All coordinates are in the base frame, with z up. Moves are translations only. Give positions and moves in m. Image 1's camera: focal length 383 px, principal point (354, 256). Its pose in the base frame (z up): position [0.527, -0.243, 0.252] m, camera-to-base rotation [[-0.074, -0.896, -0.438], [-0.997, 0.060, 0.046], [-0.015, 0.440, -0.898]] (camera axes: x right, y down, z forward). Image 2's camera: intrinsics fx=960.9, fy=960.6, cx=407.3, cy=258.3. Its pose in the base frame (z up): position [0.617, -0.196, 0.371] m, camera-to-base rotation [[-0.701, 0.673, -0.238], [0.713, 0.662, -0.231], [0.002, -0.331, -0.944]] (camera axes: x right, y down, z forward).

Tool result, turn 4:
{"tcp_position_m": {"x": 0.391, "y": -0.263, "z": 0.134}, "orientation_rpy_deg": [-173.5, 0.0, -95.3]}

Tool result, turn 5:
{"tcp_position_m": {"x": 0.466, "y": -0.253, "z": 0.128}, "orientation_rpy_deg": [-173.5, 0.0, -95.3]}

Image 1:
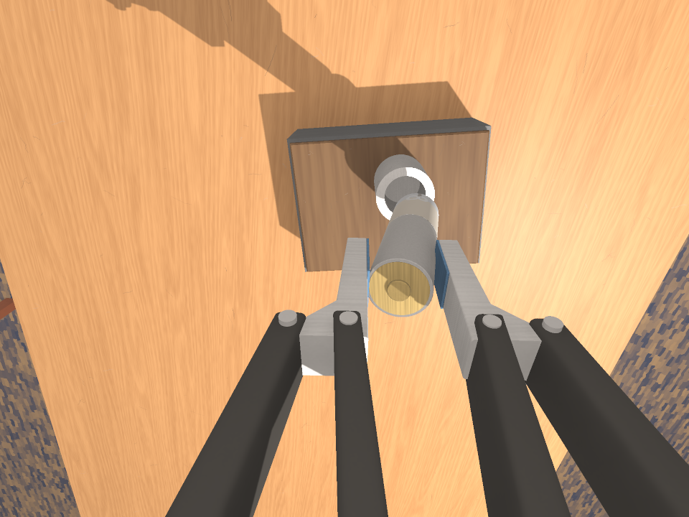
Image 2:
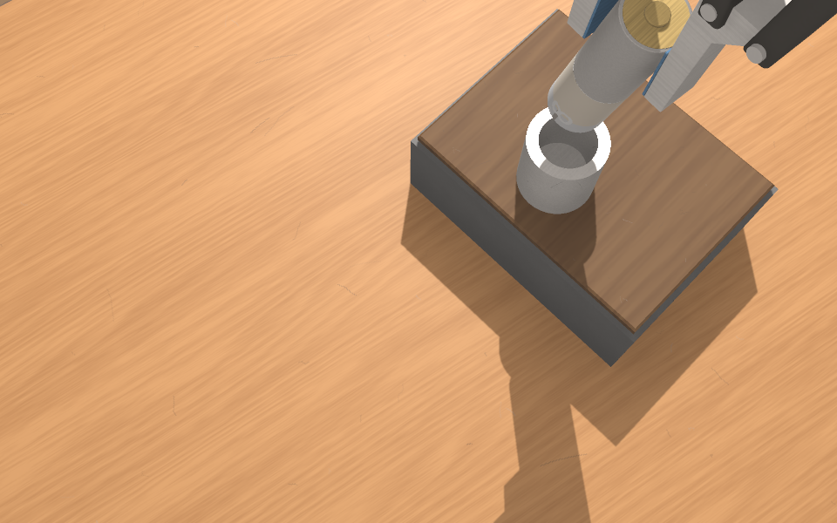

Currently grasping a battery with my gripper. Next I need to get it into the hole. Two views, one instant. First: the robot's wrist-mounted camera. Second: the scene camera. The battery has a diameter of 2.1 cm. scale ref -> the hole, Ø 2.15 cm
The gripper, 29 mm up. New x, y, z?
{"x": 0.466, "y": -0.253, "z": 0.157}
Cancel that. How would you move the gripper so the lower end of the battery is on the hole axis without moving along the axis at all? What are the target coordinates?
{"x": 0.468, "y": -0.250, "z": 0.128}
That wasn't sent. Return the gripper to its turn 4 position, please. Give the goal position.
{"x": 0.391, "y": -0.263, "z": 0.134}
